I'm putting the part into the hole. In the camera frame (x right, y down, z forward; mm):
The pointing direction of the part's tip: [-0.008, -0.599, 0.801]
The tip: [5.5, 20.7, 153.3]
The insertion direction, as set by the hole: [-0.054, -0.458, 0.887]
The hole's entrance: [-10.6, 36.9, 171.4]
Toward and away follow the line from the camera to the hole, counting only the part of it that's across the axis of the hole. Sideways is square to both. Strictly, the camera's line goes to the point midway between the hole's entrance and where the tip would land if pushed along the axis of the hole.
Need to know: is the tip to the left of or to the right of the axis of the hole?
right
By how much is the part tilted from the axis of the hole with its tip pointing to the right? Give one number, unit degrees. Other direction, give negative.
3
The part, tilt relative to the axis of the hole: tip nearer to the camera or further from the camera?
nearer
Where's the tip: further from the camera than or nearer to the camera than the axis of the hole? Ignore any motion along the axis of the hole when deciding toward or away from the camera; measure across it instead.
nearer
